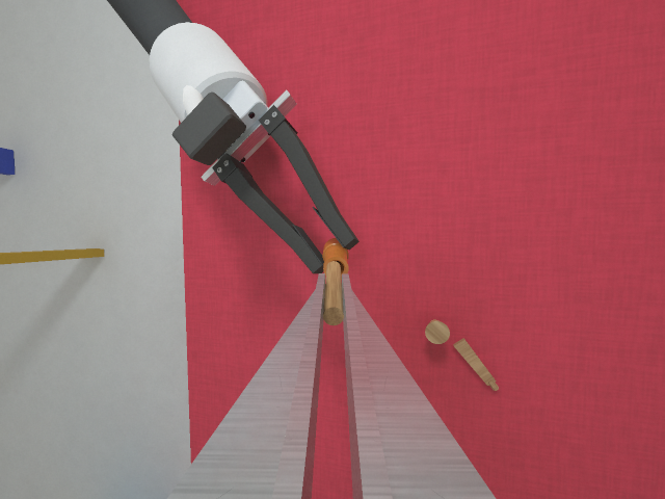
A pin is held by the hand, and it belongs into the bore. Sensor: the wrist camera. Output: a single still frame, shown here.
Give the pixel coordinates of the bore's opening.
(336, 268)

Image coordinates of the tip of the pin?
(333, 267)

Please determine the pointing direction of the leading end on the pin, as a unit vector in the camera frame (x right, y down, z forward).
[0.01, -0.28, 0.96]

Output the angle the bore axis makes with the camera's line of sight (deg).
19°

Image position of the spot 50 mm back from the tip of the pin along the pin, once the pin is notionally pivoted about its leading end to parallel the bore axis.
(333, 307)

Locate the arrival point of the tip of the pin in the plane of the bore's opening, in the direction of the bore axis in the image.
(333, 262)

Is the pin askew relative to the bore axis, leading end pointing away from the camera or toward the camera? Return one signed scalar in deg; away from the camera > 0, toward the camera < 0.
-1

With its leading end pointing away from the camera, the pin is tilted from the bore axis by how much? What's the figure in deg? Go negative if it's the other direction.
-1

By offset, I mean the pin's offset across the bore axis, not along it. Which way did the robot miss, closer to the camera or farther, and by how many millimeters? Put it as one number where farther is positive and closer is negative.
-4.0 mm

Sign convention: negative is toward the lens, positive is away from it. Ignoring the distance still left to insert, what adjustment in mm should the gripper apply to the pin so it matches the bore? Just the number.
4.0

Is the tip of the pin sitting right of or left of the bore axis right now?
Left

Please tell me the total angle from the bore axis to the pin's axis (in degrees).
1°
